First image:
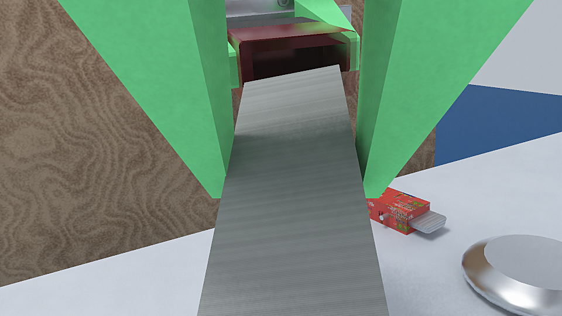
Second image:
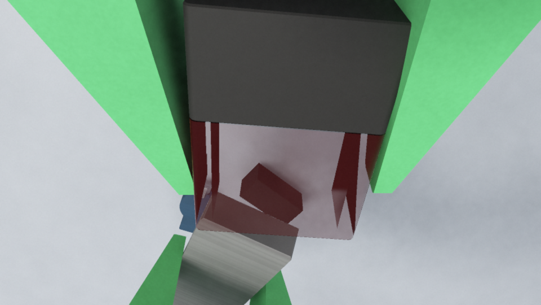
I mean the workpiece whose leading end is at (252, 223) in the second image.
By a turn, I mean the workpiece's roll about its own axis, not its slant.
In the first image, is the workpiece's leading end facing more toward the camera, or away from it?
away
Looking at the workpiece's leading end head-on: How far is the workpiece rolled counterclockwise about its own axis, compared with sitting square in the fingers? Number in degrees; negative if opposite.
-11
